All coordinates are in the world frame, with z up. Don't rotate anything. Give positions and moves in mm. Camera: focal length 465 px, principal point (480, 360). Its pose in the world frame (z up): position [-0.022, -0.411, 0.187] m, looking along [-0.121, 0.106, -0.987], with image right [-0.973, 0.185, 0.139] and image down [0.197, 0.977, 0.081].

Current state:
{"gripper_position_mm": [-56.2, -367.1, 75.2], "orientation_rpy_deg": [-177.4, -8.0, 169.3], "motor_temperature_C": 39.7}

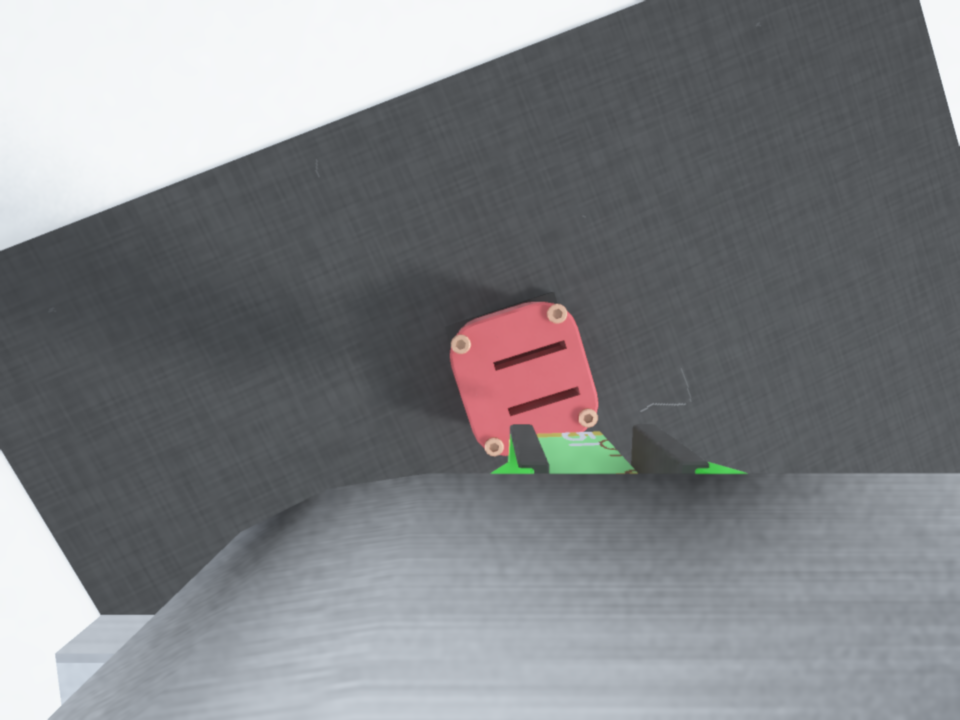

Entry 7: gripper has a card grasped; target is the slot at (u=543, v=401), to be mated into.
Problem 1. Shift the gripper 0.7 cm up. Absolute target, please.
[-56.2, -367.1, 82.2]
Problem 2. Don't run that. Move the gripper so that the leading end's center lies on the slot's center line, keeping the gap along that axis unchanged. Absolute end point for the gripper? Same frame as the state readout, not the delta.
[-55.5, -372.9, 75.2]
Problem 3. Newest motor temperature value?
39.7 C
